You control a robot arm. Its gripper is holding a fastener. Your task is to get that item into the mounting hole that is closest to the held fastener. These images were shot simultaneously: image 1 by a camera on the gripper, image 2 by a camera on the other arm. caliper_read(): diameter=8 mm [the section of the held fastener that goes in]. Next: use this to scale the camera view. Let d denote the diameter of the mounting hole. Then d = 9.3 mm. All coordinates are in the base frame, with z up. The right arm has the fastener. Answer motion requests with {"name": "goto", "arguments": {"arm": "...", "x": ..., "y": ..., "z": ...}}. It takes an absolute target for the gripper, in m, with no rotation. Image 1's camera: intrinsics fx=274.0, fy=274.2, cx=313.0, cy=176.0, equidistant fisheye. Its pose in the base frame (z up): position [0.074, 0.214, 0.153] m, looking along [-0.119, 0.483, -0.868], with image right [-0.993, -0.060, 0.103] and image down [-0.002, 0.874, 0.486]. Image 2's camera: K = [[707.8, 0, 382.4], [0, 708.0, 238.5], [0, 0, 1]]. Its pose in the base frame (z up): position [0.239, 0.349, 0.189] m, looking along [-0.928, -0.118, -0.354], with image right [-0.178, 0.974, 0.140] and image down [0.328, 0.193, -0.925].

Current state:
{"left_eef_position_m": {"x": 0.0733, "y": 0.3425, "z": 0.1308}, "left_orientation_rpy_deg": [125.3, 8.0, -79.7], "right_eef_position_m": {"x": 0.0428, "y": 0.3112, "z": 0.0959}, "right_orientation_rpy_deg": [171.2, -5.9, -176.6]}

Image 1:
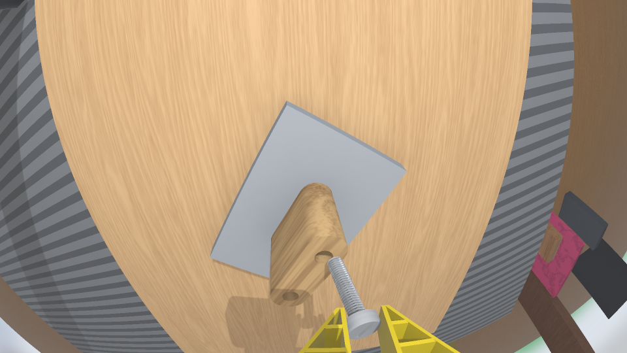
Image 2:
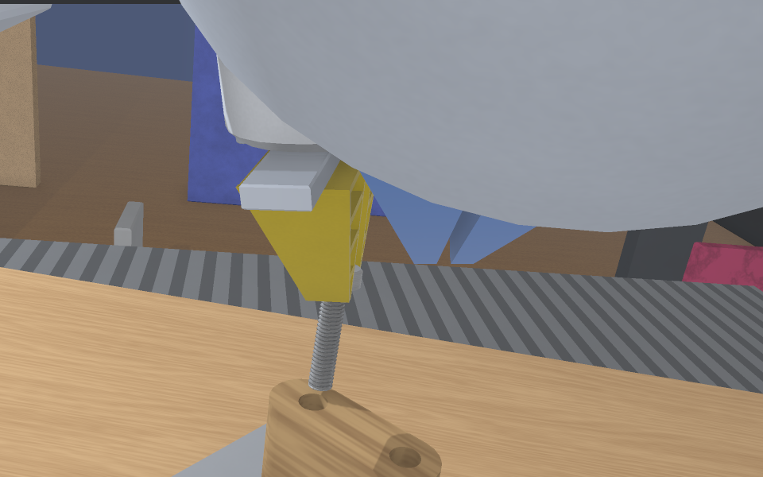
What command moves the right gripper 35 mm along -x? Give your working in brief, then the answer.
Now at {"x": 0.0428, "y": 0.3112, "z": 0.0959}
Move by {"x": -0.0350, "y": 0.0000, "z": 0.0000}
x: 0.0428 - 0.0350 = 0.0078
y: 0.3112 + 0.0000 = 0.3112
z: 0.0959 + 0.0000 = 0.0959
Answer: {"name": "goto", "arguments": {"arm": "right", "x": 0.0078, "y": 0.3112, "z": 0.0959}}

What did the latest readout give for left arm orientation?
[125.3, 8.0, -79.7]

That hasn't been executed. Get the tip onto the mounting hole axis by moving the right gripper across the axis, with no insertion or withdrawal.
{"name": "goto", "arguments": {"arm": "right", "x": 0.0479, "y": 0.3107, "z": 0.0959}}
